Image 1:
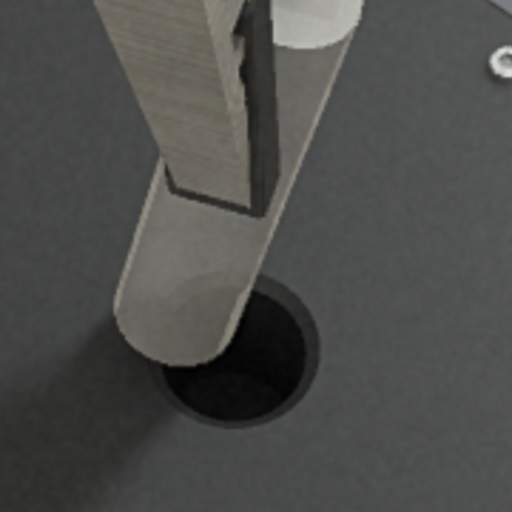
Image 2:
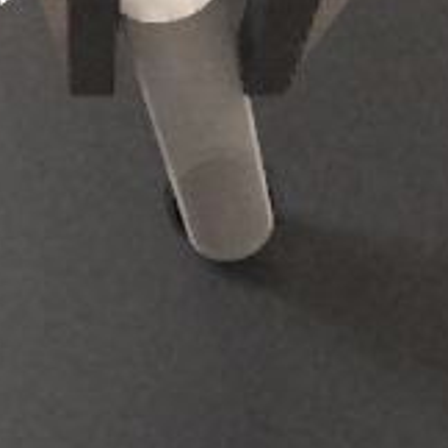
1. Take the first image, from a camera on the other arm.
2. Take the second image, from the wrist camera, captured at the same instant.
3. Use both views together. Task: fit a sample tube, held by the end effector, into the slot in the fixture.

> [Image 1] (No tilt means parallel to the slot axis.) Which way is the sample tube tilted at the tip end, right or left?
Left
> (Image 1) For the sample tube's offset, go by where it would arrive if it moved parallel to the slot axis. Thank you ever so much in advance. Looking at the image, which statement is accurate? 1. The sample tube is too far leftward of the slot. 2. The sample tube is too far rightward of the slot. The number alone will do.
1
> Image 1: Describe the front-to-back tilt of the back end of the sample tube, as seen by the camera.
Leaning away from the camera
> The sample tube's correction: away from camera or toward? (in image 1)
Toward the camera.
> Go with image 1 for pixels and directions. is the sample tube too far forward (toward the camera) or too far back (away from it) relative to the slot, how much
too far back, 2 mm
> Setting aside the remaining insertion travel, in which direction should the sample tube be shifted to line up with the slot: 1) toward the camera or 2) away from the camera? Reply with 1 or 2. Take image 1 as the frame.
1
